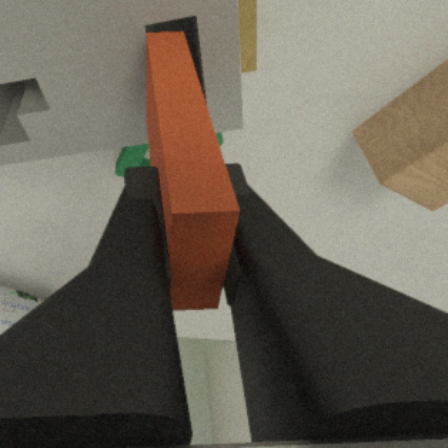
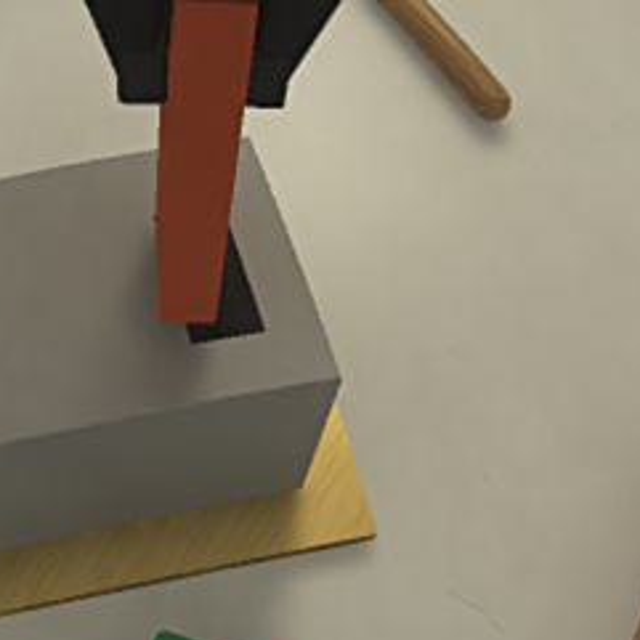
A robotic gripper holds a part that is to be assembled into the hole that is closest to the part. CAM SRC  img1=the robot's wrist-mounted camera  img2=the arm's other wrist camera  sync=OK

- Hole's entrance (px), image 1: (178, 69)
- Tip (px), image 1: (163, 77)
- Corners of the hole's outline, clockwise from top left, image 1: (144, 25), (196, 15), (207, 107), (163, 114)
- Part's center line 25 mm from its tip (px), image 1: (173, 134)
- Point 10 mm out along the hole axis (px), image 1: (181, 92)
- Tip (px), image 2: (183, 265)
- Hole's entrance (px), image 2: (207, 270)
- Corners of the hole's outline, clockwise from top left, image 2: (152, 214), (221, 204), (266, 332), (191, 344)
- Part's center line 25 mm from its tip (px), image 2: (193, 153)
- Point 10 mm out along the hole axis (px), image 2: (209, 234)
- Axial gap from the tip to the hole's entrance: 2.5 mm
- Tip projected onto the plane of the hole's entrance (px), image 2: (183, 274)
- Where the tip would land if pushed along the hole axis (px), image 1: (162, 72)

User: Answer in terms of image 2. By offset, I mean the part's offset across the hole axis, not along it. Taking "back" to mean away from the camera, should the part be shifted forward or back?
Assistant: back

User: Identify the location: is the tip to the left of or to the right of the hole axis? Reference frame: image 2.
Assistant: Left

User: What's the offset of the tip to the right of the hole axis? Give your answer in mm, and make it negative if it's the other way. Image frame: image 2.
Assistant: -4.0

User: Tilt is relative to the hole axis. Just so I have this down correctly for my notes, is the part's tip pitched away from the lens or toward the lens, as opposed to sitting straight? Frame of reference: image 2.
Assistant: Toward

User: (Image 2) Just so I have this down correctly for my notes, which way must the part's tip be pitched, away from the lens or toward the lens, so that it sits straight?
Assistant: Away

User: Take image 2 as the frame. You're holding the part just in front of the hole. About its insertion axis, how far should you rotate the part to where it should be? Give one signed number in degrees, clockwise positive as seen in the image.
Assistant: -11°

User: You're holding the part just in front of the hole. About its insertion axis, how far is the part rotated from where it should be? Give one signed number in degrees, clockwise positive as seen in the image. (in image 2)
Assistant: +11°

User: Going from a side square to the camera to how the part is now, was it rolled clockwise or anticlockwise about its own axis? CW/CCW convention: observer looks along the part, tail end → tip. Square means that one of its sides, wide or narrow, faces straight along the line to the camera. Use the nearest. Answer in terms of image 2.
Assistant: Anticlockwise

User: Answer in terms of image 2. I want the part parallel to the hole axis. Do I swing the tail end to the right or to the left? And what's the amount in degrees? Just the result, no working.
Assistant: 2° left

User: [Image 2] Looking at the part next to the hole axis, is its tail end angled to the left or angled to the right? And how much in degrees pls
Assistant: 2° right

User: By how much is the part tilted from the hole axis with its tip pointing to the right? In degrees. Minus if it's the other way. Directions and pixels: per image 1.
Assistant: -3

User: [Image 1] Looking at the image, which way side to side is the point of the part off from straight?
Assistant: Left
